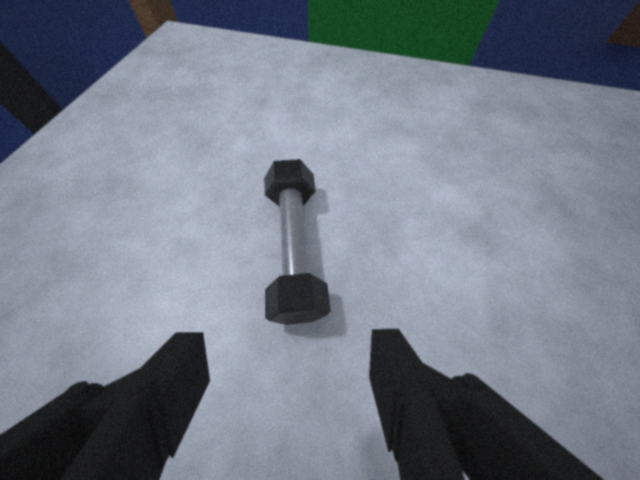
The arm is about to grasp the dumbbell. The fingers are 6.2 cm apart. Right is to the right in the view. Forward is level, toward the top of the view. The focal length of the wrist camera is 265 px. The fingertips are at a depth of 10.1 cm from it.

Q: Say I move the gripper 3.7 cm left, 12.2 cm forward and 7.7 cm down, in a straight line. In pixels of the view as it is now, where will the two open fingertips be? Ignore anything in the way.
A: (225, 211) and (298, 210)

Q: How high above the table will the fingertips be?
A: 6.5 cm

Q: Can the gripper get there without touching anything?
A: Yes

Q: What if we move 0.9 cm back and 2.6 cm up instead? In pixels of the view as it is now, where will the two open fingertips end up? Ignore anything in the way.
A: (166, 381) and (389, 377)

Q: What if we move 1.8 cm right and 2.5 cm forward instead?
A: (261, 293) and (406, 291)
